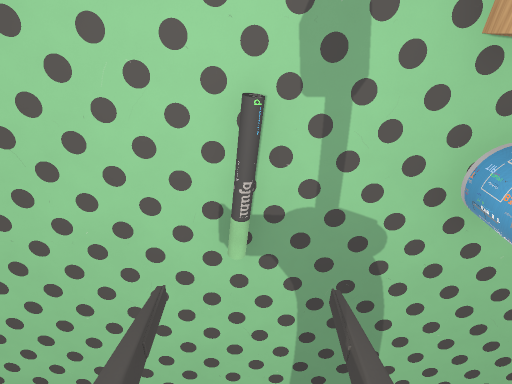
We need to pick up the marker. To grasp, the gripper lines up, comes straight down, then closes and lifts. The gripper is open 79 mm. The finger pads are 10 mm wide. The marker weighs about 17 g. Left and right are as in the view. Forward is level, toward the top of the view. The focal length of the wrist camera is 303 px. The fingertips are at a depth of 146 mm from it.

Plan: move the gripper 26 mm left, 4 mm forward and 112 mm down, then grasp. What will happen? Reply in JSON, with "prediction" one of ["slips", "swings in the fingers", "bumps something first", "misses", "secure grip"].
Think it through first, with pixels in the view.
Open fingertips: (169, 181) and (267, 183)
Their height above the table: 6 mm
Way in: clear.
The fingers overlap it by 10 mm from their tips.
Width at the pads: 16 mm
Once gripped, the pads press on it head-on.
Weight: about 17 g
Center of mass: (243, 185), 1 mm horizontally from the middle of where it's gripped
The pads can hold that.
Answer: {"prediction": "secure grip"}
